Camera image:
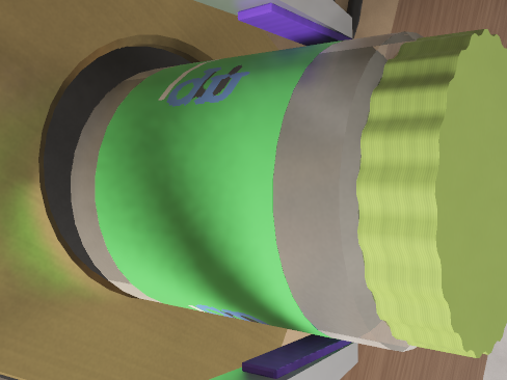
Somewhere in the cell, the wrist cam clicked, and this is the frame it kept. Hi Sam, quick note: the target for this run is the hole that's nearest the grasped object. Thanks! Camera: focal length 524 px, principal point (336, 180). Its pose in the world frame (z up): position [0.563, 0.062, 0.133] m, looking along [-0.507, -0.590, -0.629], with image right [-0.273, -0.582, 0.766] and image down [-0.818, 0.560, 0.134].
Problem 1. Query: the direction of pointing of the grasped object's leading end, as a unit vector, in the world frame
[-0.03, 0.17, -0.98]
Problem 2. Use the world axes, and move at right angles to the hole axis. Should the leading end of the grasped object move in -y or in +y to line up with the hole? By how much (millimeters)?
-y, 2.8 mm
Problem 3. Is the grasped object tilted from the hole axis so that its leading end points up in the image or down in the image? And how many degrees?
up, 1.0°
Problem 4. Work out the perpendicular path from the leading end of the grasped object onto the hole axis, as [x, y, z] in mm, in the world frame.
[3.5, -2.8, -0.6]
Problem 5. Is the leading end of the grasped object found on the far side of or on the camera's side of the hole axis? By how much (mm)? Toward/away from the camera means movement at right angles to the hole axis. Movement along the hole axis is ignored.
camera's side, 0.4 mm
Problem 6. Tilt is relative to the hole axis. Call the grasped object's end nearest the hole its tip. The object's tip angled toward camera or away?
toward
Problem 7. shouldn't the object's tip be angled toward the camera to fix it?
no
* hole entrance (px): (173, 167)
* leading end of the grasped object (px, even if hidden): (175, 184)
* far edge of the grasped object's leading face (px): (247, 182)
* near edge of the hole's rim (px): (48, 167)
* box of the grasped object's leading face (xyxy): [74, 78, 247, 292]
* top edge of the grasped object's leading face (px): (175, 78)
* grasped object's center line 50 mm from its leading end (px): (337, 189)
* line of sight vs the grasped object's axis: 40.8°
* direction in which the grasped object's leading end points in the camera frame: [-0.85, -0.01, 0.53]
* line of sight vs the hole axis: 38.3°
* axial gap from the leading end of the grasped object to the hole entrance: 1.4 mm
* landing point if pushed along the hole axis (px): (172, 184)
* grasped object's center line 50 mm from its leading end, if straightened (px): (332, 185)
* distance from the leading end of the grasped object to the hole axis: 4.5 mm
